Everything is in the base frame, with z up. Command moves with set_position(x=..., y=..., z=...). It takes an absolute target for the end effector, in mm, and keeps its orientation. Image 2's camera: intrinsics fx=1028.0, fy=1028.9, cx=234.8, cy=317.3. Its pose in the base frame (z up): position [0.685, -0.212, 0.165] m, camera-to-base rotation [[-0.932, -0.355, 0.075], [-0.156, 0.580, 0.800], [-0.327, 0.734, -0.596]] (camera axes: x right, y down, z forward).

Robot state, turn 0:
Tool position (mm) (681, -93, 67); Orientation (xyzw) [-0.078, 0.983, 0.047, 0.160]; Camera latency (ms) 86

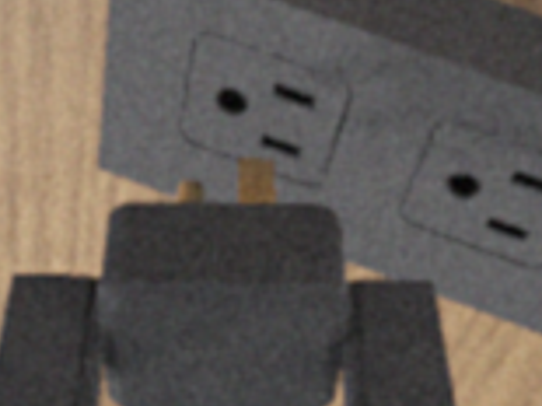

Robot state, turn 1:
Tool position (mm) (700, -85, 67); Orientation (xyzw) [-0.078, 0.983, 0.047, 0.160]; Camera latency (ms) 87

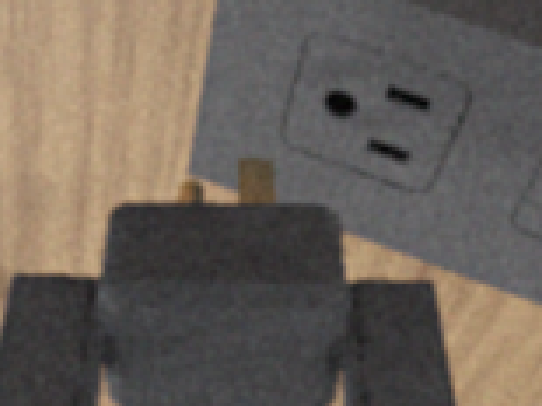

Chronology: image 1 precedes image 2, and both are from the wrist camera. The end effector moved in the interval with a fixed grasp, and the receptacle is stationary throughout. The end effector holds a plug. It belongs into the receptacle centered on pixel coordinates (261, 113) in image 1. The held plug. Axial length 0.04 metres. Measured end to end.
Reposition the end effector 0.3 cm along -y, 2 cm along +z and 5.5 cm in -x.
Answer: set_position(x=645, y=-88, z=87)

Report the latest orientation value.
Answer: [-0.078, 0.983, 0.047, 0.160]
